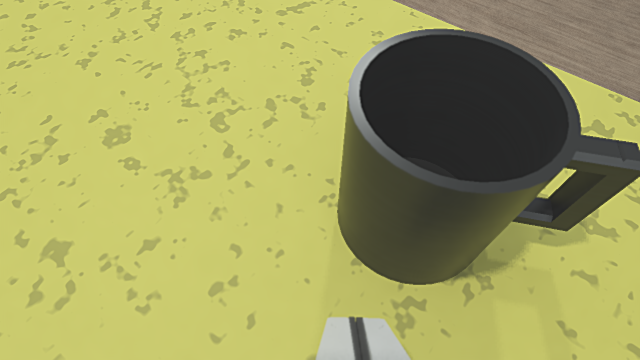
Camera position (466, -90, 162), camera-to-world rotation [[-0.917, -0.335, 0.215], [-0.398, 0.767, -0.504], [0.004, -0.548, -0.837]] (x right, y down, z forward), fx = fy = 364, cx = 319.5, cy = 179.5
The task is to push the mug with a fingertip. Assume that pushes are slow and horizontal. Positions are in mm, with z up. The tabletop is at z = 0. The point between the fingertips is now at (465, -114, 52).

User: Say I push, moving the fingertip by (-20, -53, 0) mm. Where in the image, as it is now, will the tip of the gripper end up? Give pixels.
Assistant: (463, 203)

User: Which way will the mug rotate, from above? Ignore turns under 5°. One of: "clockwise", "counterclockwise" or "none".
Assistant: counterclockwise

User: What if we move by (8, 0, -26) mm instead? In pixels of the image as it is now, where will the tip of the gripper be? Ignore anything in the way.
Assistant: (327, 332)
